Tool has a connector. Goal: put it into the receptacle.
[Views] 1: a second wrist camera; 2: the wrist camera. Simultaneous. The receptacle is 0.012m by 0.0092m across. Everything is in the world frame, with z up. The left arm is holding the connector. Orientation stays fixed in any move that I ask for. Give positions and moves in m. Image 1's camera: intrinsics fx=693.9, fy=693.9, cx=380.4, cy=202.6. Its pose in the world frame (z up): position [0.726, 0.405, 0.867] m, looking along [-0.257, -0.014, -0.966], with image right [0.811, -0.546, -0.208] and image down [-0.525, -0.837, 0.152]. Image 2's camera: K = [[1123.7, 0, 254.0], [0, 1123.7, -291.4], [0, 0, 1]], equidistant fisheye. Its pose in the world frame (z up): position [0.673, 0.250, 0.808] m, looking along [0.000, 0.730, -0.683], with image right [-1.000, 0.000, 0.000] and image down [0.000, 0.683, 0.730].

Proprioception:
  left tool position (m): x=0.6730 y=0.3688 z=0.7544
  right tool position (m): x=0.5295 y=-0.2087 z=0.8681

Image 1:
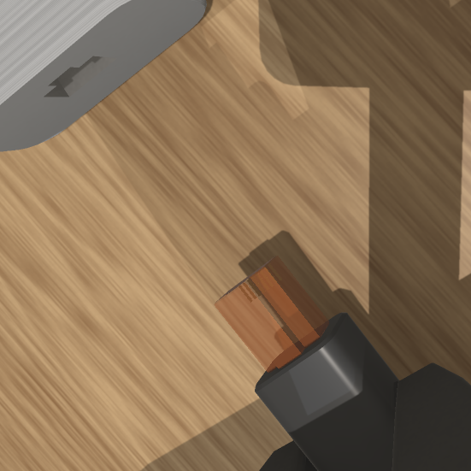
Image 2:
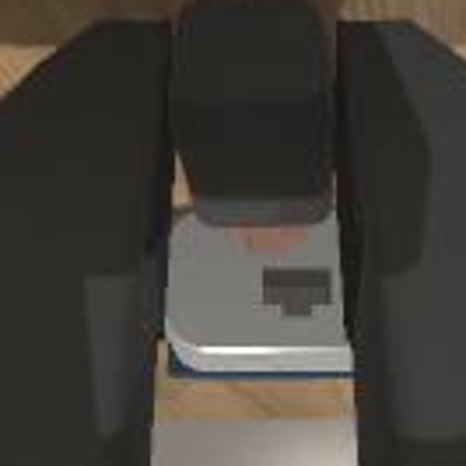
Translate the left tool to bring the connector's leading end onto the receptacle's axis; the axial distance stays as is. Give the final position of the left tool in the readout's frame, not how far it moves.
x=0.6675 y=0.3688 z=0.7536
